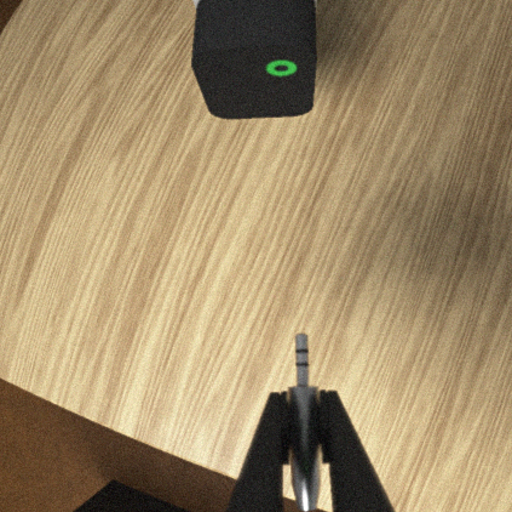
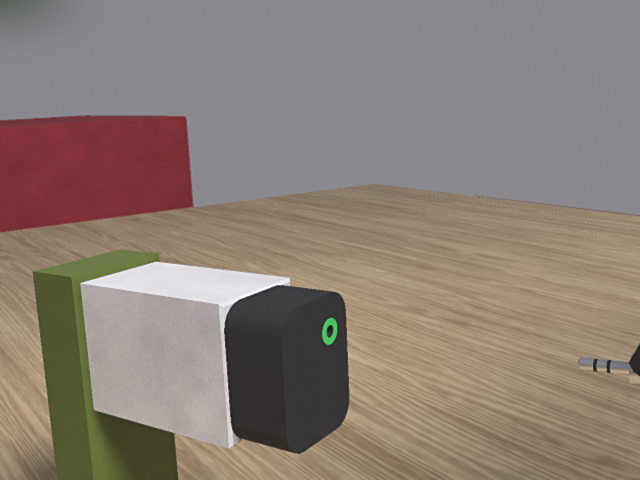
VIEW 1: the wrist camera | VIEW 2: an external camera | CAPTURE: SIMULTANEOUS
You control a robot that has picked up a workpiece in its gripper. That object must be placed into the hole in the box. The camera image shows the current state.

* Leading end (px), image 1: [301, 333]
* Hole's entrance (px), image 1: [281, 68]
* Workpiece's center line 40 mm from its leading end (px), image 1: [306, 482]
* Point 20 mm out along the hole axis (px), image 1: [281, 126]
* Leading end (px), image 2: [579, 363]
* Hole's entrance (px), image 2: [329, 331]
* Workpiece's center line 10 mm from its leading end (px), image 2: [616, 367]
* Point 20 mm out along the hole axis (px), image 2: [383, 339]
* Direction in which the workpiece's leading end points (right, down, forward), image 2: [-0.82, -0.01, 0.57]
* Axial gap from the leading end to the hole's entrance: 79.1 mm
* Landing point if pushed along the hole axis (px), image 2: [337, 325]
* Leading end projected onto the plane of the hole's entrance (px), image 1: [296, 66]
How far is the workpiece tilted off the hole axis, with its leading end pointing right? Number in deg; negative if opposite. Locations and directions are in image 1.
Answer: 0
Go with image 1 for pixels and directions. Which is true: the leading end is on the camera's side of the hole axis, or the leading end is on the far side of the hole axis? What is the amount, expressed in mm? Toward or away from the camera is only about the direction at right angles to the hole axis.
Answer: Camera's side, 0.7 mm
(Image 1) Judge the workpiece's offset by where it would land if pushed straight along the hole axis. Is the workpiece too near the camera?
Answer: Yes
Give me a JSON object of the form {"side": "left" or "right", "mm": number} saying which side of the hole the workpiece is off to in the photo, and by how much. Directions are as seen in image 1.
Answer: {"side": "right", "mm": 4.4}
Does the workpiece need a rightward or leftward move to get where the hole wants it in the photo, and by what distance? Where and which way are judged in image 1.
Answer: Leftward, 4.4 mm
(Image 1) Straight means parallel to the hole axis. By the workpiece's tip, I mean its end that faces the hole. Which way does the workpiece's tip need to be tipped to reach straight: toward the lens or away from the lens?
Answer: Toward the lens, by 3°.
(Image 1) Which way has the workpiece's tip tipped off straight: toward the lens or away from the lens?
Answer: Away from the lens, by 3°.
